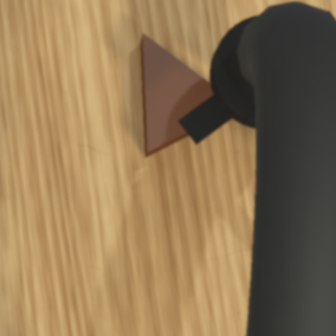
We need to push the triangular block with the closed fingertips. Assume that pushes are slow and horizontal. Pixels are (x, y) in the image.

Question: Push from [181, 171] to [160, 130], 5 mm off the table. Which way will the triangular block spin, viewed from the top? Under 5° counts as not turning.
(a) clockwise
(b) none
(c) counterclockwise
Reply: a

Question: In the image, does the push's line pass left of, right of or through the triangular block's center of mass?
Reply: Left of it

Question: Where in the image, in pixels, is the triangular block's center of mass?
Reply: [174, 100]

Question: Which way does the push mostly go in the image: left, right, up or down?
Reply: up
